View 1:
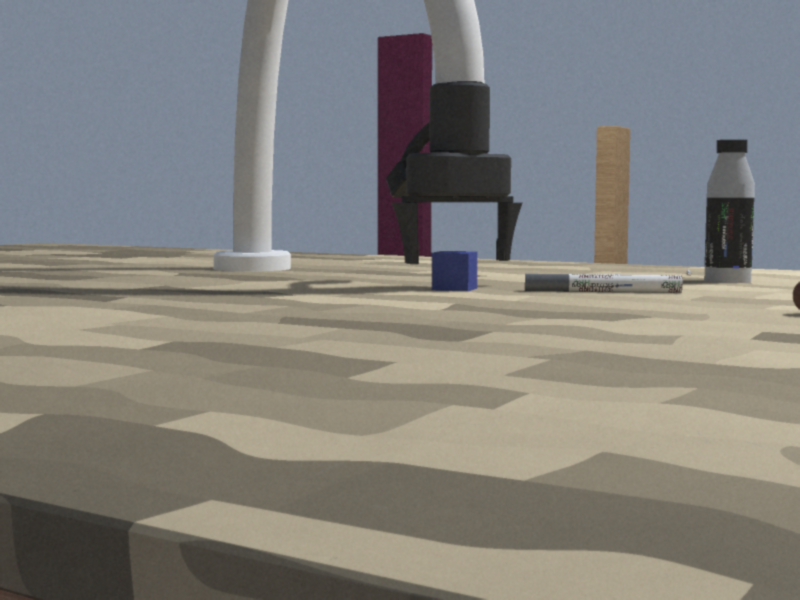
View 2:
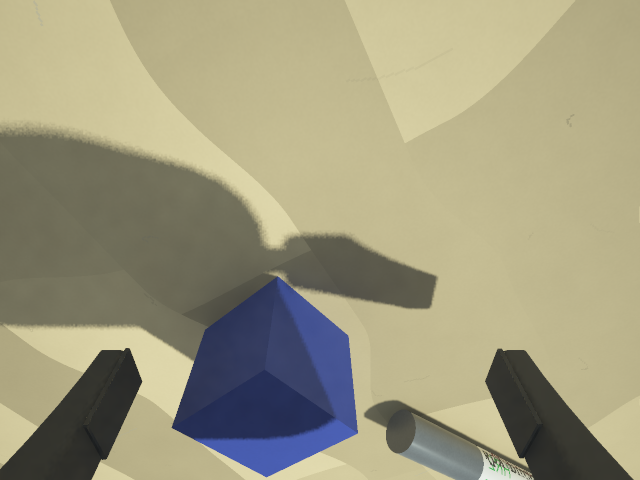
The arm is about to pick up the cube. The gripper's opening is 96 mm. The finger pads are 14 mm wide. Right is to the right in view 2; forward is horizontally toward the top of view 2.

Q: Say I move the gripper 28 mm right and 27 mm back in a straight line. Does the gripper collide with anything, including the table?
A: Yes.
